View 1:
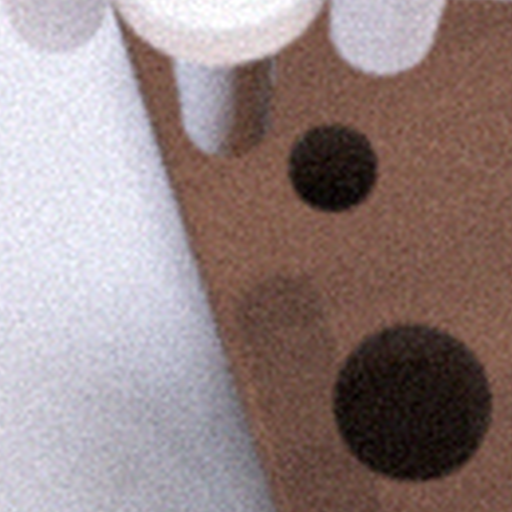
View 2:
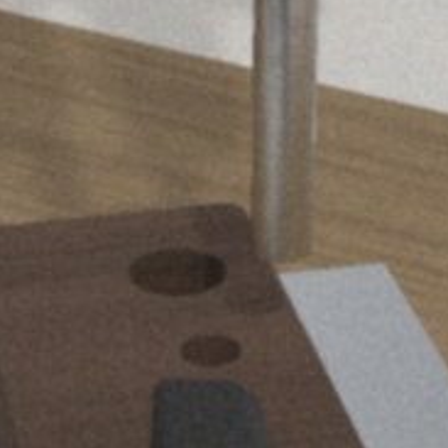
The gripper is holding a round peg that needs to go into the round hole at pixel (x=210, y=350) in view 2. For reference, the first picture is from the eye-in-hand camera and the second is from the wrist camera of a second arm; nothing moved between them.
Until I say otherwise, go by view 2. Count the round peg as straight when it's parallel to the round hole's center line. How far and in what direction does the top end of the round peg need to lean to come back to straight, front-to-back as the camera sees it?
2° toward the camera
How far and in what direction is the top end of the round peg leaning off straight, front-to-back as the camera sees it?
2° away from the camera
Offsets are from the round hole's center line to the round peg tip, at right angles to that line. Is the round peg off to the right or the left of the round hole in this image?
The right
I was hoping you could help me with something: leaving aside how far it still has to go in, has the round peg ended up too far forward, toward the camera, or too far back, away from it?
forward
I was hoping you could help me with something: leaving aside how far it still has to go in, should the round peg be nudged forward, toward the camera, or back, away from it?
back
